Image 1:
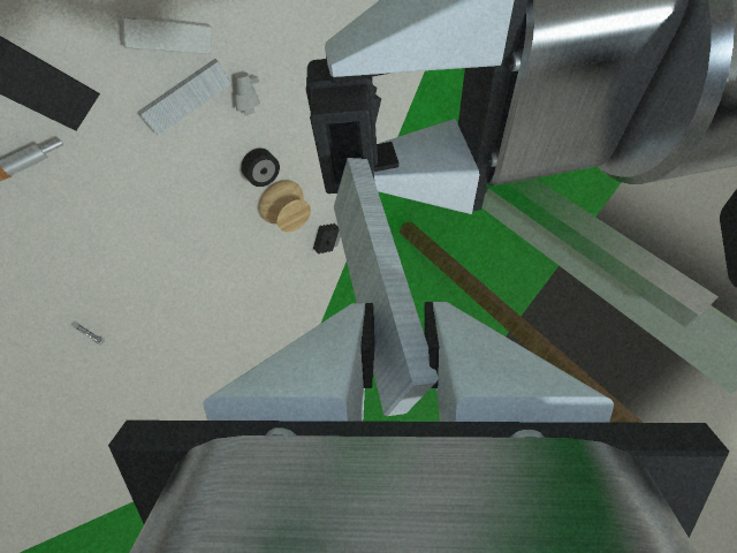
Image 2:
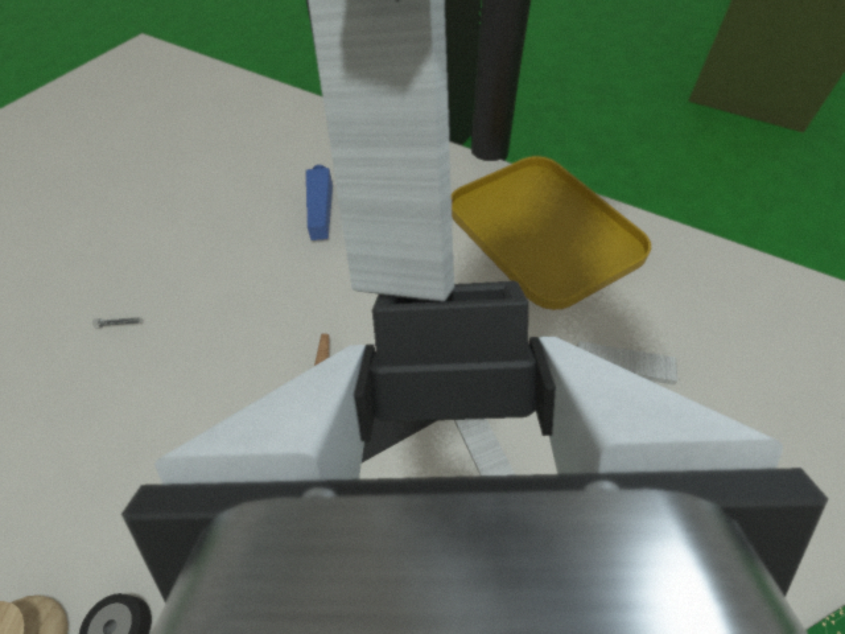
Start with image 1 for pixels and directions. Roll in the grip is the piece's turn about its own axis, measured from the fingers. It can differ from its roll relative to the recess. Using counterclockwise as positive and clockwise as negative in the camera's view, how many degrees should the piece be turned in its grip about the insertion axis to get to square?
+20°
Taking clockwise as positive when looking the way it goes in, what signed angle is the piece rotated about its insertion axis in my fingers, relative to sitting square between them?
20°
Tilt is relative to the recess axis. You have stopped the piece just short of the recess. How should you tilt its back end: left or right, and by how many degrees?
Left, 10°
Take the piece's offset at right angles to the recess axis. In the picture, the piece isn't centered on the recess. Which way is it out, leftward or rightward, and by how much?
Rightward, 1.0 mm
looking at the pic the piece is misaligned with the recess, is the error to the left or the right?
to the right
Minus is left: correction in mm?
-1.0 mm
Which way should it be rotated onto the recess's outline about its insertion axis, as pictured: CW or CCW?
CCW
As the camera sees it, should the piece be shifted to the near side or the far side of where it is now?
the near side
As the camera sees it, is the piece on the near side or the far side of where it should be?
the far side
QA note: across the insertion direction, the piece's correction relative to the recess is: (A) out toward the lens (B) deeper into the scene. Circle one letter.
A
